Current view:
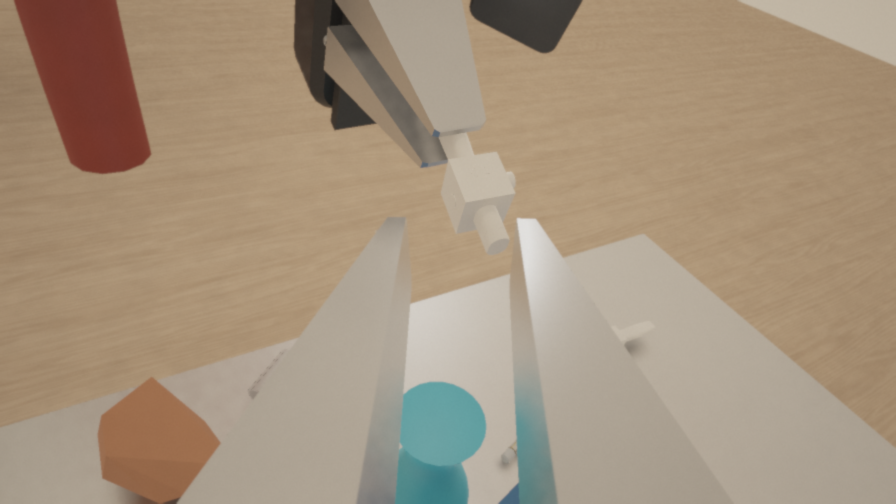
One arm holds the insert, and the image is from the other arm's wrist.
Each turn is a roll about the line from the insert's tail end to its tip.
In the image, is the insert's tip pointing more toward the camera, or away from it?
toward
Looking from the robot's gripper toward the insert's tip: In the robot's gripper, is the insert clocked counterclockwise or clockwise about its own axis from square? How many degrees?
clockwise, 6°
